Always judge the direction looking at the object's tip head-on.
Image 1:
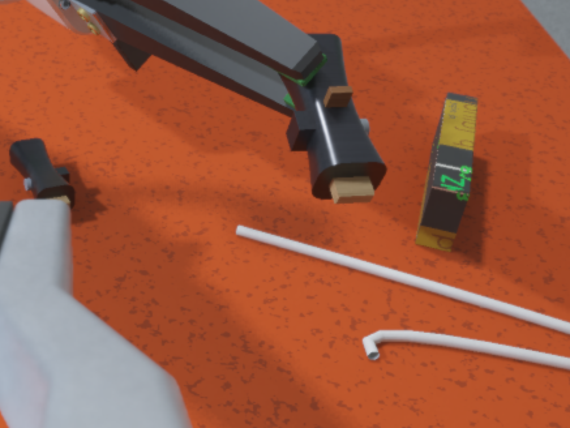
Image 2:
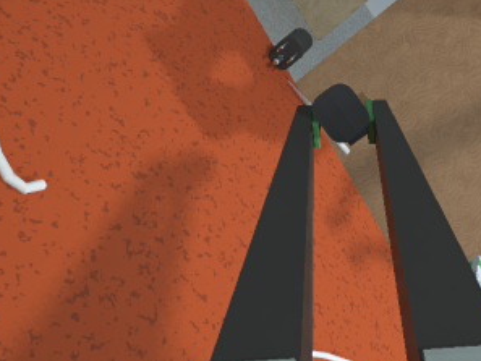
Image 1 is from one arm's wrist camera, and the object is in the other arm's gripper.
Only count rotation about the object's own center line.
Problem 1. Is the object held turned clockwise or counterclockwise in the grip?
Clockwise

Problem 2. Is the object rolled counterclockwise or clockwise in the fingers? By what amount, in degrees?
Clockwise, 32°
